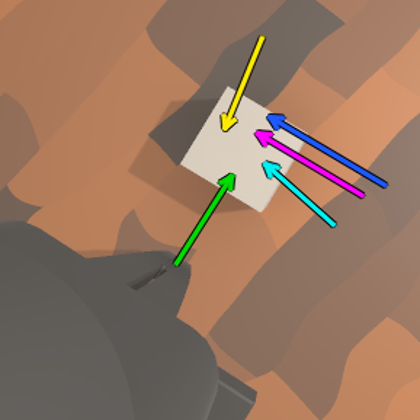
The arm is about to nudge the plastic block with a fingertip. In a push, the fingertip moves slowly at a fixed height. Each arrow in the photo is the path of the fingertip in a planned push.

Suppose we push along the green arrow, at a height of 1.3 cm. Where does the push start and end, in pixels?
From (176, 263) to (231, 176)

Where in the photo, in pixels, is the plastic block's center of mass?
(248, 150)

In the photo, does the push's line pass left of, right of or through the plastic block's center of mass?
Through it

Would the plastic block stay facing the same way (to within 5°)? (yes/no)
yes
